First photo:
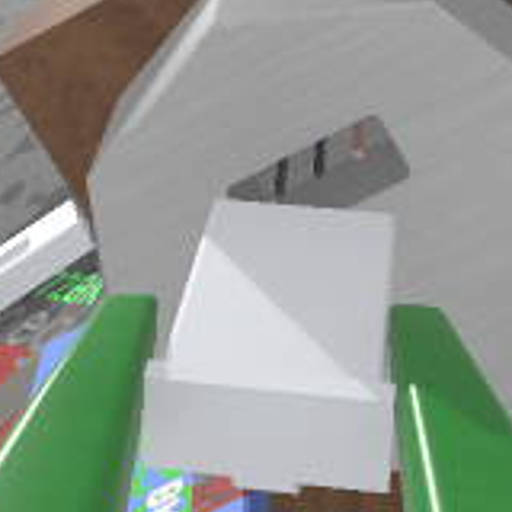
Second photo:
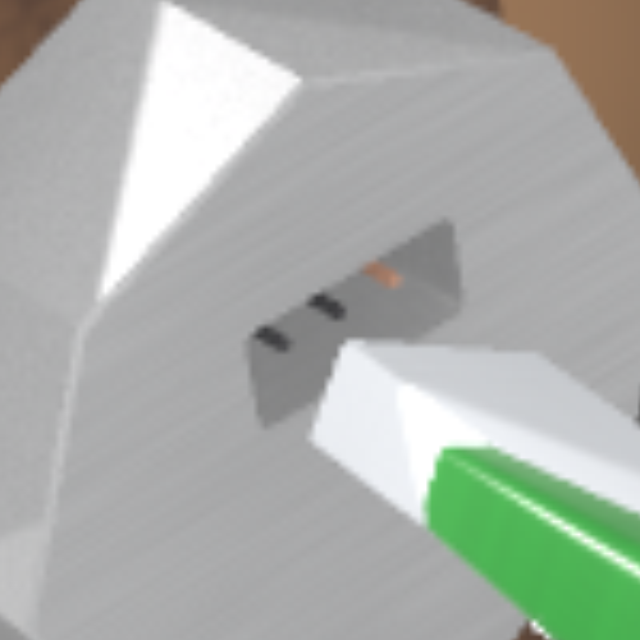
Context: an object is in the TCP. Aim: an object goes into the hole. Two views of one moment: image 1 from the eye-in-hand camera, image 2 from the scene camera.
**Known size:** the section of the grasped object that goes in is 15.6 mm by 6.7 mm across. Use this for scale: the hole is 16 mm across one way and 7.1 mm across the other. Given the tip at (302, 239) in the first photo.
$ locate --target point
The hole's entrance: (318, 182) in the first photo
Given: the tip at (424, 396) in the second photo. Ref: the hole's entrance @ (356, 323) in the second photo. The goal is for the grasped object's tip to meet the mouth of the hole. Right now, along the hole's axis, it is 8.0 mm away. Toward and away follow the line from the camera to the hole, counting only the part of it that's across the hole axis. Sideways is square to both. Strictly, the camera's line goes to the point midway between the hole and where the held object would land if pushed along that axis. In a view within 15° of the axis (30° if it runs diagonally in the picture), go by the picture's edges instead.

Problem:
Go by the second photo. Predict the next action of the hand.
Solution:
Tilt the object's back end 3.1 degrees toward the top of the picture and 2.7 degrees to the far side, pivoting on its tip. Twist it 31.8 degrees counterclockwise, as seen from its back end. Move the object 1.6 mm toward the top of the picture and 0.5 mm to the far side. Then guide it straight in.
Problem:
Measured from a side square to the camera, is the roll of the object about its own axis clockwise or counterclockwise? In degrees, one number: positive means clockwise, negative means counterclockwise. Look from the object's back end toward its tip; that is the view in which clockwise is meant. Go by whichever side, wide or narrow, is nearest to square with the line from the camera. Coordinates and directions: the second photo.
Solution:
-23.6
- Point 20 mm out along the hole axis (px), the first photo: (310, 305)
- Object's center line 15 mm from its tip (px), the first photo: (282, 347)
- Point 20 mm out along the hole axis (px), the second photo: (579, 460)
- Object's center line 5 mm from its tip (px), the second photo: (475, 433)
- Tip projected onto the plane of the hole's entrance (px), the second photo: (337, 342)
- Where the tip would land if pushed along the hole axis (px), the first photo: (306, 194)
